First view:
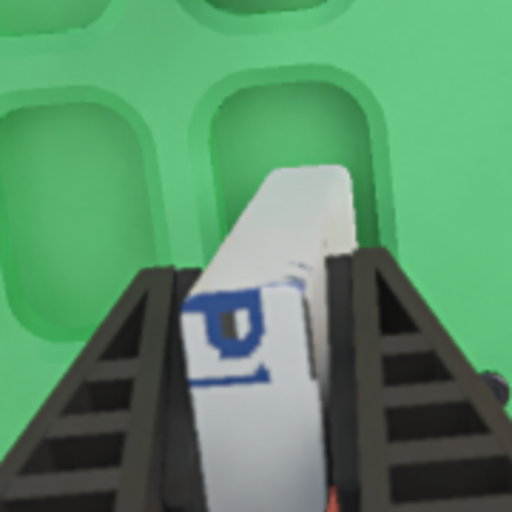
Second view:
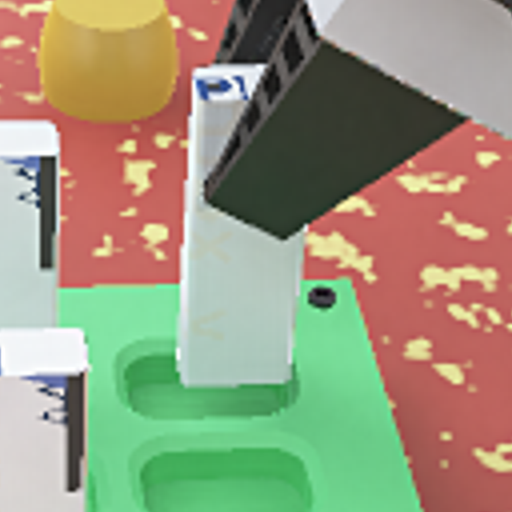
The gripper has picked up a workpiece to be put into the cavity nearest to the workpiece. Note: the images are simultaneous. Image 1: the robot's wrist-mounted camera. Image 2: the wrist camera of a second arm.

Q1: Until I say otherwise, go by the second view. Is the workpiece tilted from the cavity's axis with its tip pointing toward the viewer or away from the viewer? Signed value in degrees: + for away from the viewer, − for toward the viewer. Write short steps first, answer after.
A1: If it were straight, the workpiece would be seen about 52° from end-on
It's seen about 50° from end-on
Its rear end leans 52 - 50 = 2° toward the viewer, so its tip points away from the viewer
So: 2
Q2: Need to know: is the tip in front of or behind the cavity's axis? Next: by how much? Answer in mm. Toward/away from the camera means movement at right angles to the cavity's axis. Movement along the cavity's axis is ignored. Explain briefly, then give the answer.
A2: Tip at [232, 367], cavity at [206, 376]
Gap along the axis ≈ 0.3 mm
Pushed straight in, it lands at [232, 369]
Its miss has a component of 9.3 px away from the viewer
Scale that way ≈ 4.25 px/mm
Offset = 9.3 / 4.25 = 2.2 mm
So: behind, 2.2 mm
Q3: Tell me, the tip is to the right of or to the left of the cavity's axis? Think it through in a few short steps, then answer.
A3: Tip at [232, 367], cavity at [206, 376]
Gap along the axis ≈ 0.3 mm
Pushed straight in, it lands at [232, 369]
Its miss has a component of 25.3 px to the right
Scale that way ≈ 6.76 px/mm
Offset = 25.3 / 6.76 = 3.7 mm
So: right
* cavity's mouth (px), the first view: [295, 208]
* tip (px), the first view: [314, 249]
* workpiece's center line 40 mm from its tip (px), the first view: [270, 372]
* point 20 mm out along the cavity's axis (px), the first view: [281, 254]
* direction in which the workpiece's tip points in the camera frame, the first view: [0.02, -0.32, 0.95]
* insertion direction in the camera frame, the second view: [-0.05, 0.71, 0.70]
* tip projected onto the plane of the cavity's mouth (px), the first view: [315, 248]
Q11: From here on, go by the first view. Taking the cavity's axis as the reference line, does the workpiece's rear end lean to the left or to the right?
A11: left
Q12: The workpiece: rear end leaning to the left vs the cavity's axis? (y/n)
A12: yes
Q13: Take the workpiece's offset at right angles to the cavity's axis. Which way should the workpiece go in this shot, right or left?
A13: It should go left.
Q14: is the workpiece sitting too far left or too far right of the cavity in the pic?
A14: too far right
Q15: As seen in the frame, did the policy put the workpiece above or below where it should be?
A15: Below
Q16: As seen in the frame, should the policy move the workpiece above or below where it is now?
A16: Above
